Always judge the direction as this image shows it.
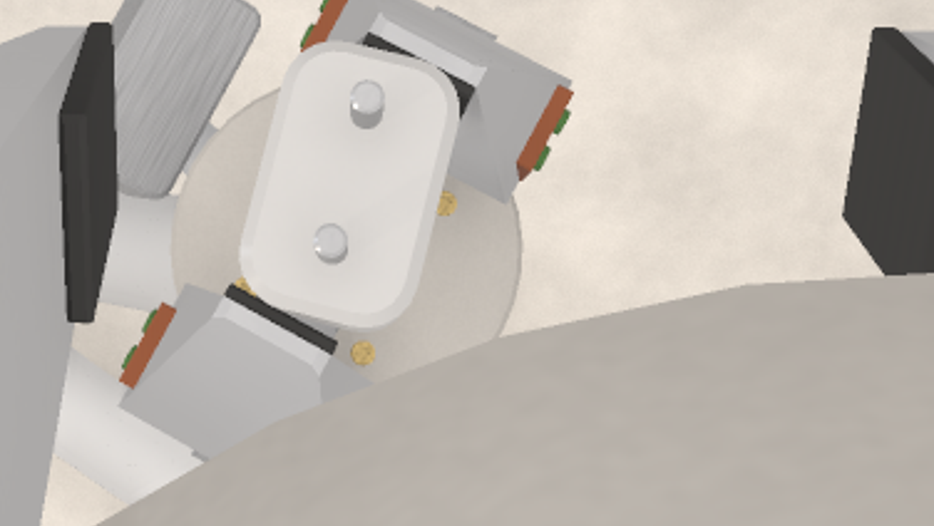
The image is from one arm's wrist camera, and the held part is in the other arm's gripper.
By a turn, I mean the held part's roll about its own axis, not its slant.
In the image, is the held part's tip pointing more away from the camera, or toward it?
toward
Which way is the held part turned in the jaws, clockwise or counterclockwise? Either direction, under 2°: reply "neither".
counterclockwise
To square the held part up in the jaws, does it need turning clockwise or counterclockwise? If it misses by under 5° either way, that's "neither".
clockwise
